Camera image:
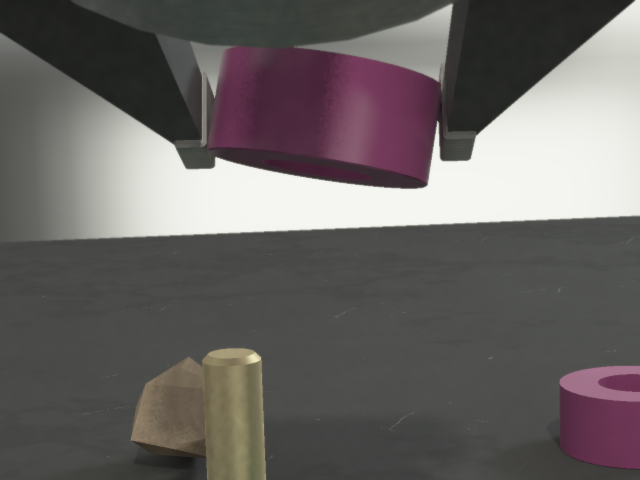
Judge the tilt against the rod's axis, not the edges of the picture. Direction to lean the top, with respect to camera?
Toward the camera.
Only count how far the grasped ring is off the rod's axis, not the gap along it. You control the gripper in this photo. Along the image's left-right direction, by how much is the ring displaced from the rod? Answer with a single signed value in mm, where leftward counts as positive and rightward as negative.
-16.0 mm
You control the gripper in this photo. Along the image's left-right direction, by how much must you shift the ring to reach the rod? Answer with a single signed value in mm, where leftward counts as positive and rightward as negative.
+16.0 mm
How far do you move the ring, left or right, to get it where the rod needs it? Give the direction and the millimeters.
16.0 mm left
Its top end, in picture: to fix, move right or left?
left
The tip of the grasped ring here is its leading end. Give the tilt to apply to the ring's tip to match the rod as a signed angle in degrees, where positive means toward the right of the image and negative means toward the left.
+11°
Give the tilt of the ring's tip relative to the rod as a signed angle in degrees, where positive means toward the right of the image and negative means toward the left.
-11°
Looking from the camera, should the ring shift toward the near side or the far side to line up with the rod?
Near side
